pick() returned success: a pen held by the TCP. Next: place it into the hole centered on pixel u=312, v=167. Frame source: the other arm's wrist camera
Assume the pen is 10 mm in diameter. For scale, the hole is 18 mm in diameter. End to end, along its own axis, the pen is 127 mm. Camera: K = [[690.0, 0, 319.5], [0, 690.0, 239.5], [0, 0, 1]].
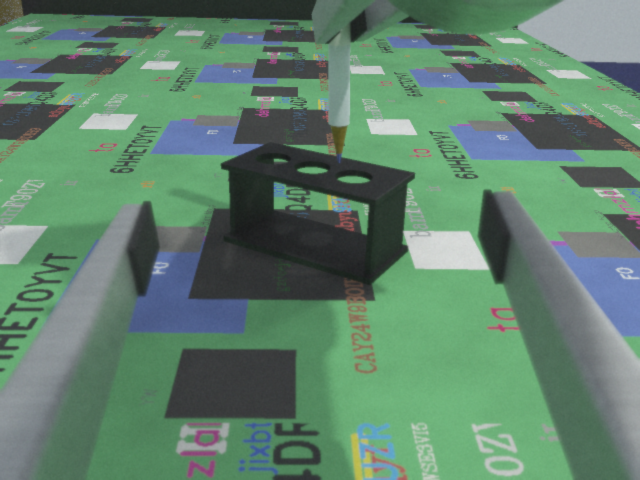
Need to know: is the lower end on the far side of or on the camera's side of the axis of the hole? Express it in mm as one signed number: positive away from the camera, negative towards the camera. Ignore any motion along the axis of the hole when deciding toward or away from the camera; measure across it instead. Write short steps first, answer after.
Lower end at (339, 162), hole at (312, 167)
Gap along the axis ≈ 2.5 mm
Pushed straight in, it lands at (338, 167)
Its miss has a component of 0.5 px away from the camera
Scale that way ≈ 0.68 px/mm
Offset = 0.5 / 0.68 = 0.7 mm
Answer: 0.7

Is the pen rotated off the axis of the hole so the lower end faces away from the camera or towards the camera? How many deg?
Away, 1°

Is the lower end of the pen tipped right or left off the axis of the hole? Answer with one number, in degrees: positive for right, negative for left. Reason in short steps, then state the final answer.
Lower end at (339, 162)
50 mm back along its center line: (339, 58)
If it were straight, that would be at (343, 58)
The difference has a component of 4.2 px left
At about 2.19 px/mm, that's 4.2 / 2.19 = 1.9 mm
Its rear end leans asin(1.9 / 50) = 2° that way, so its lower end points right
Answer: 2

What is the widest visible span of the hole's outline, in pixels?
37 px

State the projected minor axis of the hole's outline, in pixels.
12 px

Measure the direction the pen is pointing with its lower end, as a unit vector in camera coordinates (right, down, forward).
[0.01, 0.90, 0.44]
